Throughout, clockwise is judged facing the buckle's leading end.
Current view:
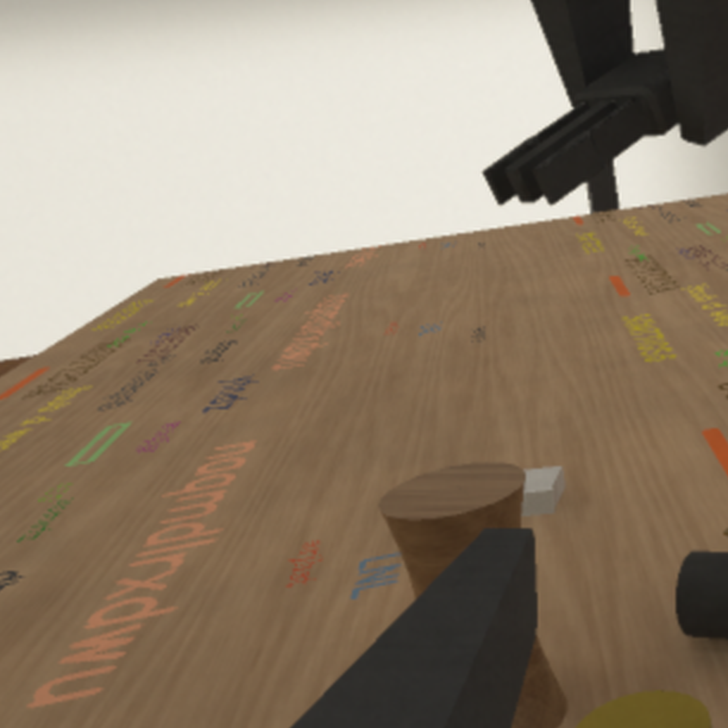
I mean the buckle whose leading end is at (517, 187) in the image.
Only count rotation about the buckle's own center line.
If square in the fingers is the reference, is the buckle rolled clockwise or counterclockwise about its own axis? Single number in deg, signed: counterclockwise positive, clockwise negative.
17

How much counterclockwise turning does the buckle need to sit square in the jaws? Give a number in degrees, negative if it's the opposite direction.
-17
